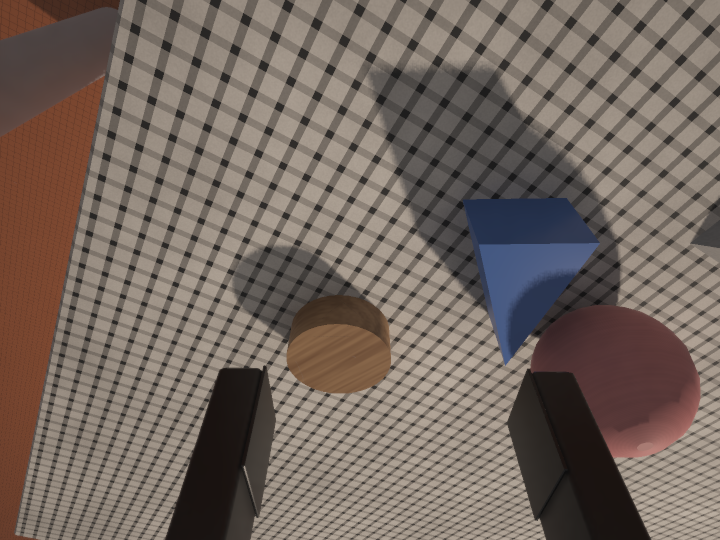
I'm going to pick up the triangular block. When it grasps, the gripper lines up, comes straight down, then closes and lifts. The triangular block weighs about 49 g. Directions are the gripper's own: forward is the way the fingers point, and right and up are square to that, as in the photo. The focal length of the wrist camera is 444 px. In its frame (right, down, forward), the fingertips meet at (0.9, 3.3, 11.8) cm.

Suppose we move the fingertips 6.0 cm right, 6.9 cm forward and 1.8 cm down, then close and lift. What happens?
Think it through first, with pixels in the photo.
Open fingertips: (447, 283) and (603, 285)
Their height above the table: 3.0 cm
Way in: clear.
The fingers overlap it by 0.4 cm from their tips.
Width at the pads: 3.7 cm
Once gripped, the pads press on it about 20° from head-on.
Weight: about 49 g
Center of mass: (514, 265), 0.1 cm horizontally from the middle of where it's gripped
The pads can hold that.
Answer: It's held firmly, and lifts cleanly.

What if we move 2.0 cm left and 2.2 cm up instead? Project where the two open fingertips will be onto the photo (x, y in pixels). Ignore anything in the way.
(177, 335) and (455, 338)

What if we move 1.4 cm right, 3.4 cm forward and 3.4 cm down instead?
(334, 374) and (508, 376)

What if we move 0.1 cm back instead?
(271, 396) and (516, 399)

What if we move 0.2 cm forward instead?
(272, 387) and (514, 390)

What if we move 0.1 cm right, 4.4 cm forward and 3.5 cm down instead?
(301, 354) and (467, 356)

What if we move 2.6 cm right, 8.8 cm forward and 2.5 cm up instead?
(368, 166) and (536, 168)
